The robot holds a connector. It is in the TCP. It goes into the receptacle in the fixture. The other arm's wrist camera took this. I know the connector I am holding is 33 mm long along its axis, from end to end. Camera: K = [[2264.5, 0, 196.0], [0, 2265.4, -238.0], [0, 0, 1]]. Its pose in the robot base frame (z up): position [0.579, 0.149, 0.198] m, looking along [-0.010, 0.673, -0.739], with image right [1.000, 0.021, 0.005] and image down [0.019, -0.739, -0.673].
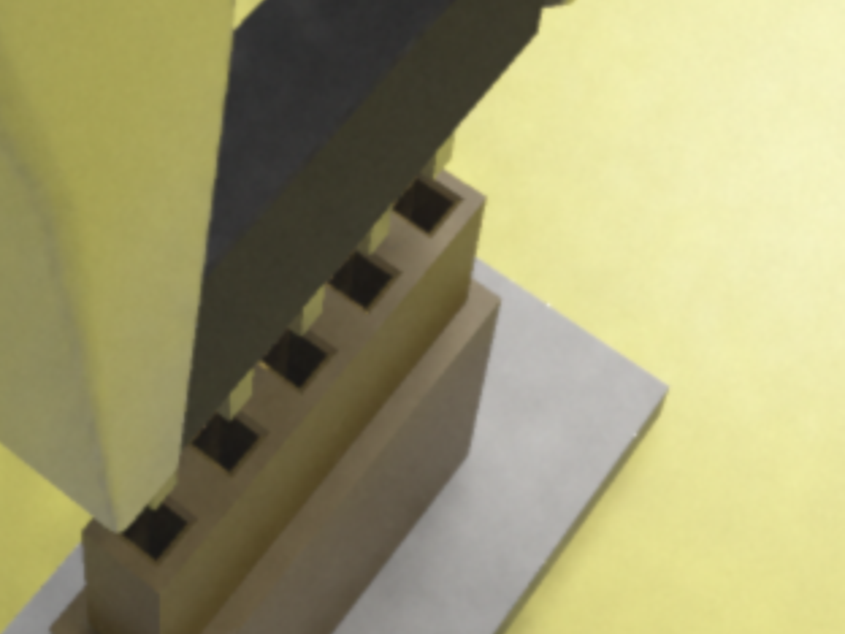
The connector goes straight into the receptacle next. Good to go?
Yes. It's lined up and straight, so slide it straight in.

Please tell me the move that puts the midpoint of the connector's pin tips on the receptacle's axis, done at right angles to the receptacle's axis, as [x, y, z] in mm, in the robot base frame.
[0.0, -0.3, 0.0]

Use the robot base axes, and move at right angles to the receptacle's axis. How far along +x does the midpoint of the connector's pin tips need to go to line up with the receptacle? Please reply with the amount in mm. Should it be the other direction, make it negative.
0.0

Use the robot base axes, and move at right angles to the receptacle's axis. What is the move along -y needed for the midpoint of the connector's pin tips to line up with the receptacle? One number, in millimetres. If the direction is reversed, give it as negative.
0.3

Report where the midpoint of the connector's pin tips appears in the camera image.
(297, 314)

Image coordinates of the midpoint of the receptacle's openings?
(295, 354)

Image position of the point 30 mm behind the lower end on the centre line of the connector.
(317, 68)

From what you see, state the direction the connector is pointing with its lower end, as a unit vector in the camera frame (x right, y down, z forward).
[-0.01, 0.67, 0.74]

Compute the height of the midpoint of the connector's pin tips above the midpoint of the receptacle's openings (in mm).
5.2 mm

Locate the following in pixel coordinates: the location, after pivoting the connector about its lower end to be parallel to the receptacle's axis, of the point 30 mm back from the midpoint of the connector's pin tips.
(316, 67)

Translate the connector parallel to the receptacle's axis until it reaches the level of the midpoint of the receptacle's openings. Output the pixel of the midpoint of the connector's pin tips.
(294, 350)
